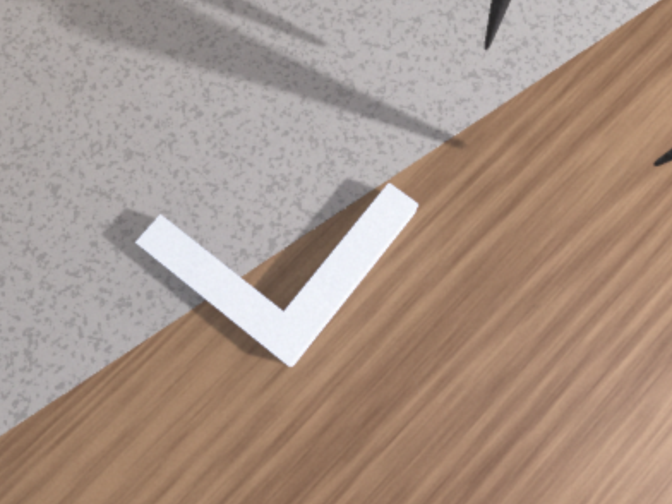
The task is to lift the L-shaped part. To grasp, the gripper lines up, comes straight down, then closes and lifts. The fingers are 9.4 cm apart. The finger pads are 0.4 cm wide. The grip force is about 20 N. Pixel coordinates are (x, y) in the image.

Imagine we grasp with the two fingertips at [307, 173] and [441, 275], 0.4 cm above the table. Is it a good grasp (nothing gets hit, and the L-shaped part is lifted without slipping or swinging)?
Yes
